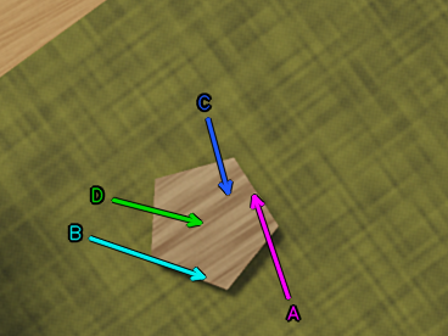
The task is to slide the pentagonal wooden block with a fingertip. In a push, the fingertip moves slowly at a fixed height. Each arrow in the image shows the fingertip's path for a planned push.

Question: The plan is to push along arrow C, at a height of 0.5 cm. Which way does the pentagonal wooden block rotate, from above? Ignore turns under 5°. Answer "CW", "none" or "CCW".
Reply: CW
